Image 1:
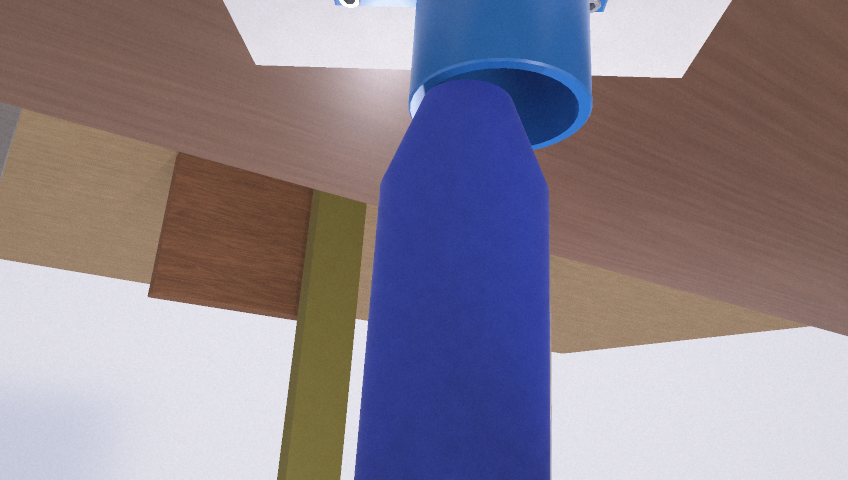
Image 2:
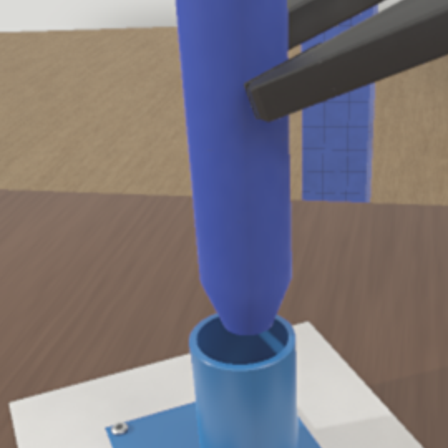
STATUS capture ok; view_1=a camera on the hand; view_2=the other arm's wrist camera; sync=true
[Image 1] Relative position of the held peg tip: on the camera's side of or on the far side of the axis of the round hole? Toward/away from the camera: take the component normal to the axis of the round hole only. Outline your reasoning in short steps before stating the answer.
Image 1: tip at (467, 104), round hole at (498, 113)
Image 2: tip at (248, 321), round hole at (242, 336)
Let g be the gap along the axis, d the offset away from image 1's camera, and s the offset to the right in image 1
s ≈ -6.1 mm
In image 1 it looks -1.7 mm out along the axis: 0.87 g + 0.5 d + 0.01 s = -1.7
In image 2 it looks 2.4 mm across the axis (right is positive): -0.92 d + 0.39 s = 2.4
Solving: g = 1.1 mm, d = -5.2 mm
Answer: camera's side

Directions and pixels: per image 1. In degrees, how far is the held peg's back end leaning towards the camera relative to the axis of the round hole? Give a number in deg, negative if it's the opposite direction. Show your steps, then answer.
If it were straight, the held peg would be seen about 59° from end-on
It's seen about 59° from end-on
Its back end leans 59 - 59 = 0°
Answer: 0
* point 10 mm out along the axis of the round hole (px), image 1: (497, 159)
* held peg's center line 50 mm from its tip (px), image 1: (456, 369)
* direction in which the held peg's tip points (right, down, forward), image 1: [0.06, -0.95, 0.31]
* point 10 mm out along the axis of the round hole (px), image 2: (240, 312)
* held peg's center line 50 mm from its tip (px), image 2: (241, 187)
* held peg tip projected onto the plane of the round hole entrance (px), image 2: (248, 323)
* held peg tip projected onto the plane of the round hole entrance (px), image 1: (467, 99)

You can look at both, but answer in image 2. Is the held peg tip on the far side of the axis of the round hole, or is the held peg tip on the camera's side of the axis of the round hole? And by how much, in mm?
far side, 7.6 mm

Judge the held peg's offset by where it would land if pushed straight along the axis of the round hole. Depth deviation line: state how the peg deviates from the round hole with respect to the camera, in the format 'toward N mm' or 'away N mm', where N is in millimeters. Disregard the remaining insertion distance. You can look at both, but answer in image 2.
away 7.6 mm
